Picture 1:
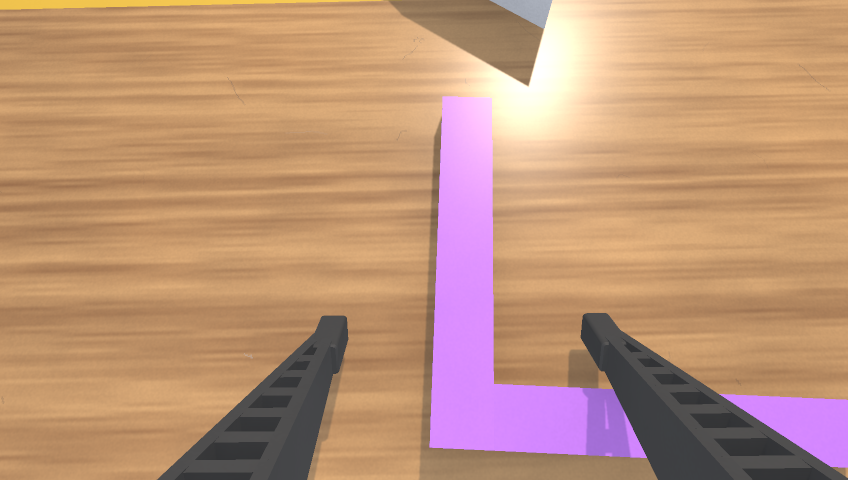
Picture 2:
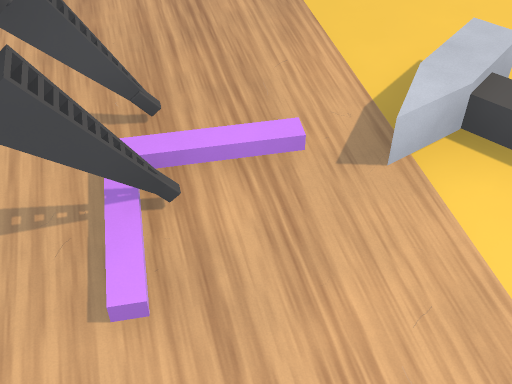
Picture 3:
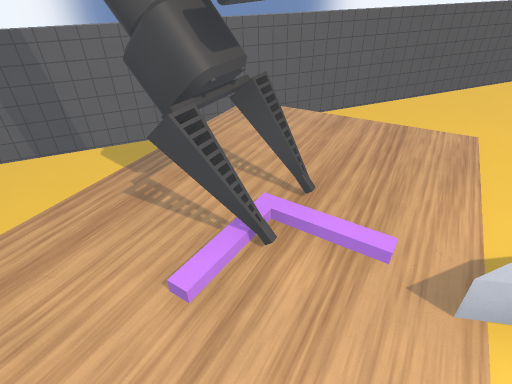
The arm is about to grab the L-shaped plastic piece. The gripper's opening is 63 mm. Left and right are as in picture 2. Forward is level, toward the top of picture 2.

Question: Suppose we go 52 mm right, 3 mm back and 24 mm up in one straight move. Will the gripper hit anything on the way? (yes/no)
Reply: no
